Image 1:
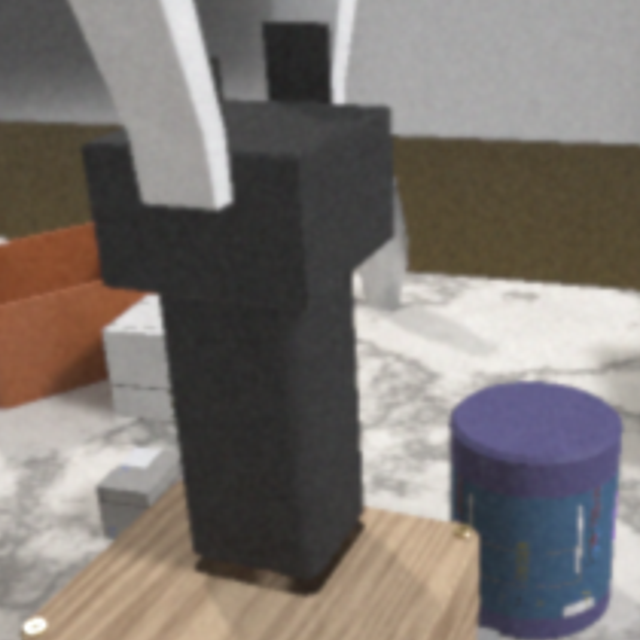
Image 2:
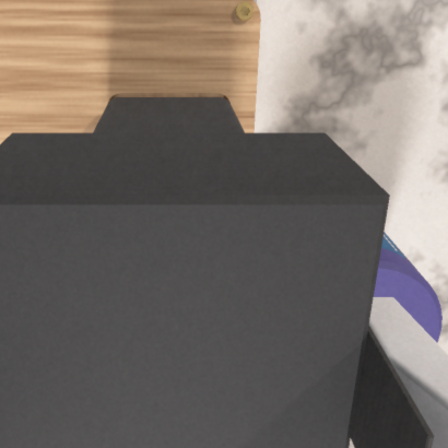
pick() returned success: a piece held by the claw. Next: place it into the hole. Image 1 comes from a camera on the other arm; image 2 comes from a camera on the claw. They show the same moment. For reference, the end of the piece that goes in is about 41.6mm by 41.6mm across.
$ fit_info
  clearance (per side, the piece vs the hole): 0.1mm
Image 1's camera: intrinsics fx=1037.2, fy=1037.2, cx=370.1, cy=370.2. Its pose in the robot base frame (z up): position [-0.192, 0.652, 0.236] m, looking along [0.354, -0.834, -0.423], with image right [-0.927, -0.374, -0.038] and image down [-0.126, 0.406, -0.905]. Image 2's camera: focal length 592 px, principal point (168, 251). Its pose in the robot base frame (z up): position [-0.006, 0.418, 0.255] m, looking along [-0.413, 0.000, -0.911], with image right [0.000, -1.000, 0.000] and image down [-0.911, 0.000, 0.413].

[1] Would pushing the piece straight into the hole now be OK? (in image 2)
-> Yes. It's lined up and straight, so slide it straight in.
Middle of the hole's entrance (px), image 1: (281, 545)
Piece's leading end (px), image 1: (280, 528)
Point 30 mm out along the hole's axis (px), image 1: (274, 460)
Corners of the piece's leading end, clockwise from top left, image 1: (252, 483), (369, 505), (313, 581), (186, 553)
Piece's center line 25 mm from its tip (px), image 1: (274, 457)
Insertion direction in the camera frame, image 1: [0.04, 0.91, 0.42]
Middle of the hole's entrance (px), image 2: (169, 154)
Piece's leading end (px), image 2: (169, 159)
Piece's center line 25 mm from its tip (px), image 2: (168, 181)
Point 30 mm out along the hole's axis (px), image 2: (169, 180)
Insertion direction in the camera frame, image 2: [0.00, -0.41, 0.91]
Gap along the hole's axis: 6 mm
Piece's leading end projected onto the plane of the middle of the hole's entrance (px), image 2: (169, 154)
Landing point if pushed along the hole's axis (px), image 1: (282, 545)
